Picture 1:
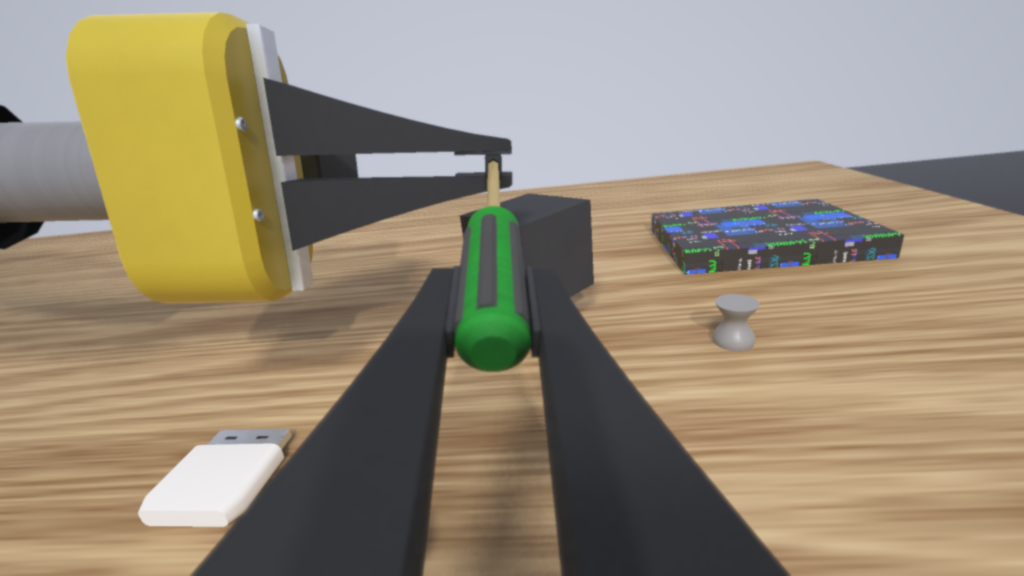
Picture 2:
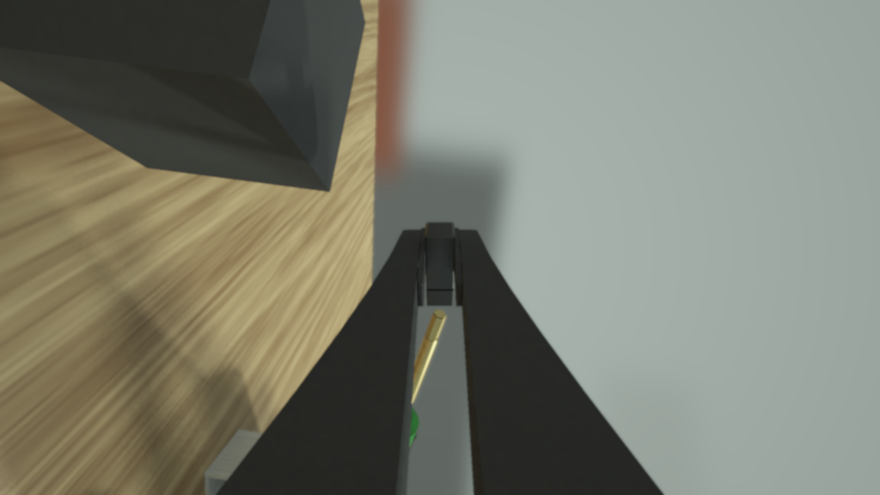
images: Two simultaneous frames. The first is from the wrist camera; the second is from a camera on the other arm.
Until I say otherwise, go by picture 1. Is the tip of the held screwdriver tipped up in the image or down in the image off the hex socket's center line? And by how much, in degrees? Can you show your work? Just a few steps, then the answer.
Tip at [493, 165]
50 mm back along its center line: [493, 220]
If it were straight, that would be at [493, 174]
The difference has a component of 46.1 px down in the image
At about 3.49 px/mm, that's 46.1 / 3.49 = 13.2 mm
Its back end leans asin(13.2 / 50) = 15° that way, so its tip points up in the image
Answer: 15° up

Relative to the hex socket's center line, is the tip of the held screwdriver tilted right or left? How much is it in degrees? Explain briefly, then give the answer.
Tip at [493, 165]
50 mm back along its center line: [493, 220]
If it were straight, that would be at [493, 174]
The difference has a component of 0.7 px left
At about 3.45 px/mm, that's 0.7 / 3.45 = 0.2 mm
Its back end leans asin(0.2 / 50) = 0° that way
Answer: 0°
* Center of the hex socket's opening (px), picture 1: [493, 165]
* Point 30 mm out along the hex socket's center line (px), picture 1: [493, 169]
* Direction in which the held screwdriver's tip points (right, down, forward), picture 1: [-0.03, -0.54, 0.84]
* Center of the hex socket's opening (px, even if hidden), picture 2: [440, 298]
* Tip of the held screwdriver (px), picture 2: [440, 313]
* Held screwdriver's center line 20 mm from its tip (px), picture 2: [423, 357]
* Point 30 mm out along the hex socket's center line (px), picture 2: [440, 366]
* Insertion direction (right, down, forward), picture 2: [0.00, -0.82, -0.58]
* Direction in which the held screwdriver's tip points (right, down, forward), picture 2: [0.26, -0.79, -0.55]
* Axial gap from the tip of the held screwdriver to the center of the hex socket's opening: 6.0 mm
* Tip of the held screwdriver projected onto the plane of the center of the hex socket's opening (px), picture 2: [440, 298]
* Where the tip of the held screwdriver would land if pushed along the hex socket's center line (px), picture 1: [493, 165]

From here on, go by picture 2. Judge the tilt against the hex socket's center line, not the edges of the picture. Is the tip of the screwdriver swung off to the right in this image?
Yes.

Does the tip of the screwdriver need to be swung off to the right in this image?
No.
